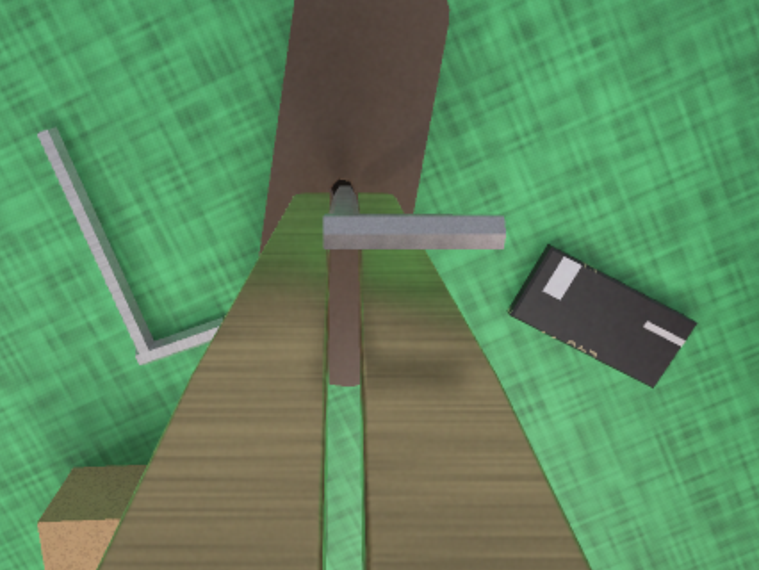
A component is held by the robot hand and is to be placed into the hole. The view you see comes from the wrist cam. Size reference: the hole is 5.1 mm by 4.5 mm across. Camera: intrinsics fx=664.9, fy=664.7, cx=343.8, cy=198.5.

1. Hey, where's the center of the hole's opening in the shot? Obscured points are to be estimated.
[342, 190]
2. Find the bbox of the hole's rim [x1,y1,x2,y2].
[331, 179, 353, 201]
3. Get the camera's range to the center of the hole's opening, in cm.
14.4 cm
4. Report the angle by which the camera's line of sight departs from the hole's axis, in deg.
11 deg
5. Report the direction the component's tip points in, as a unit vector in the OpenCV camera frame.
[0.00, -0.08, 1.00]
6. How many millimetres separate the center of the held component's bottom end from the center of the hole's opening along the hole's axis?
Hard to tell when looking along the axis: about 0 to 7 mm. A look from the side would help.
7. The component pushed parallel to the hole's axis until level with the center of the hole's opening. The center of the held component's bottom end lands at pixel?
[344, 192]
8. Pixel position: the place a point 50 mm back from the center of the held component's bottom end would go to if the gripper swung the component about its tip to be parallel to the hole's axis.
[345, 270]
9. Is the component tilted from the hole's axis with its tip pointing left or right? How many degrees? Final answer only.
0 deg
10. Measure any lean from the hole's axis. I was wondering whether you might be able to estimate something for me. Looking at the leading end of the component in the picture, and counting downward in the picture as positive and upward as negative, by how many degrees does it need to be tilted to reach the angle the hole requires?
-7°
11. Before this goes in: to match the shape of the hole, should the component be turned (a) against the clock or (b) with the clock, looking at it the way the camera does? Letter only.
b
